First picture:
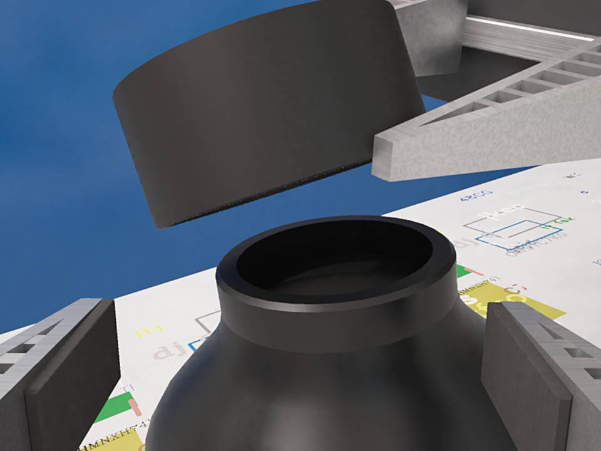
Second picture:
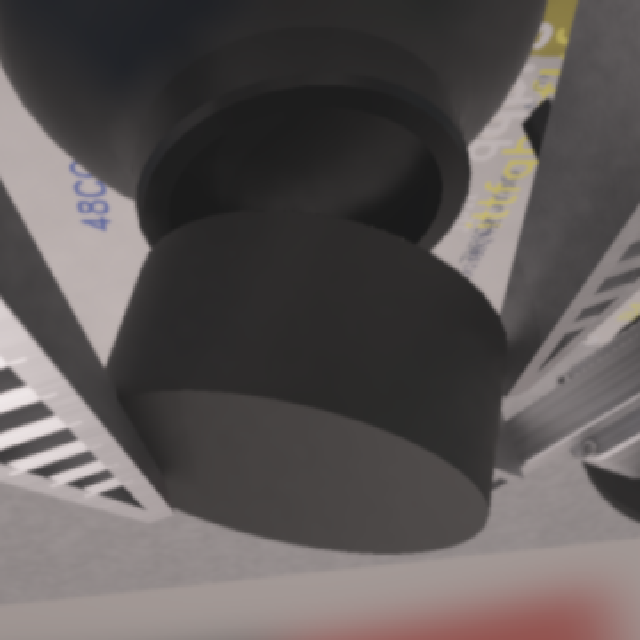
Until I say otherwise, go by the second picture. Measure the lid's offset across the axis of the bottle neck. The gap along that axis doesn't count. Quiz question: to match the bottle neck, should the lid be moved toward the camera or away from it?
Toward it

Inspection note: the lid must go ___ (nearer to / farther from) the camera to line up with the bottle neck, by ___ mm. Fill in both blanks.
Nearer to, 8.3 mm

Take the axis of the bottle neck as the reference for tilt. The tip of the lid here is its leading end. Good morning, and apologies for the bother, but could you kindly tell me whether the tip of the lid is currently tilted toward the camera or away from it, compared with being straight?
Away

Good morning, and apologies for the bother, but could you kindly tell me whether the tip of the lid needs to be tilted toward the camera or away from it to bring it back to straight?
Toward

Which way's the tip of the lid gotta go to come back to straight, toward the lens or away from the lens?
Toward

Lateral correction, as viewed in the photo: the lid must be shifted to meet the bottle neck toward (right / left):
Right

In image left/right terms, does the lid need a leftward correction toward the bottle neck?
No

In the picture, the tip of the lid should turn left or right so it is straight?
left

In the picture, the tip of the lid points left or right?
right

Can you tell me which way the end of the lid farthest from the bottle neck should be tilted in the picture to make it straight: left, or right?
Right
